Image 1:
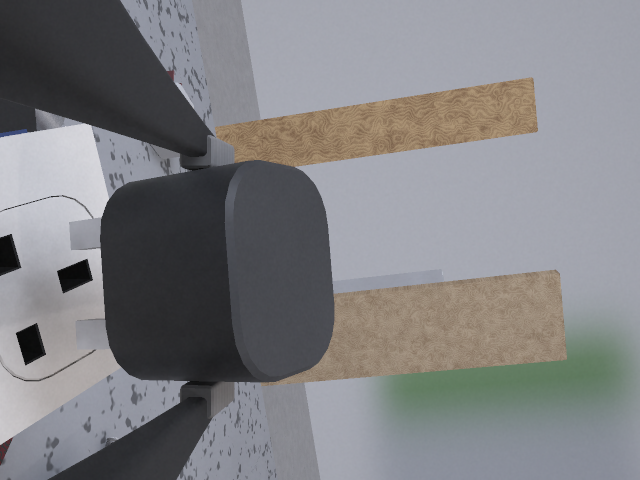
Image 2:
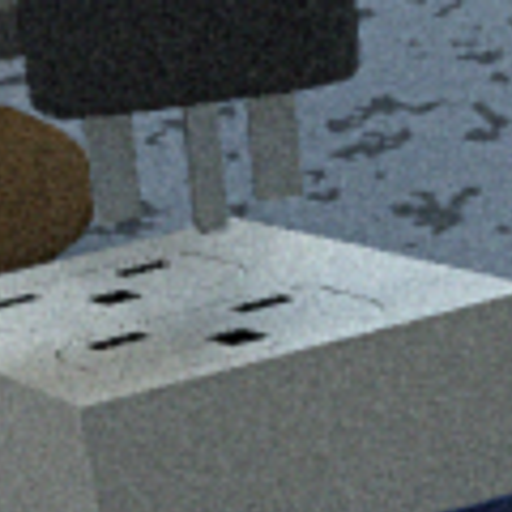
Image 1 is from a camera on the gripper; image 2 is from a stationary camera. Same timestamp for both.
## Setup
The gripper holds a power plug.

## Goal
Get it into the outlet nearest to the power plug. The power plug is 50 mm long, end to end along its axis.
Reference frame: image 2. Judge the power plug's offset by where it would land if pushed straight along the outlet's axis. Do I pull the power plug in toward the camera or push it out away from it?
Push it out away from the camera, 4 mm.
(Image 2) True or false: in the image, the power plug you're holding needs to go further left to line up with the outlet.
True
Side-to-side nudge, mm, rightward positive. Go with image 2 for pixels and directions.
-1 mm
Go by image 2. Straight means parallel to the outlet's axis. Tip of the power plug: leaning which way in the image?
Left
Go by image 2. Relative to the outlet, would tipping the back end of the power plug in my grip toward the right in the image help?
No
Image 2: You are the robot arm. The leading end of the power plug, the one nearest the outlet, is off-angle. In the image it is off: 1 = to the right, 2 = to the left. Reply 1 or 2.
2
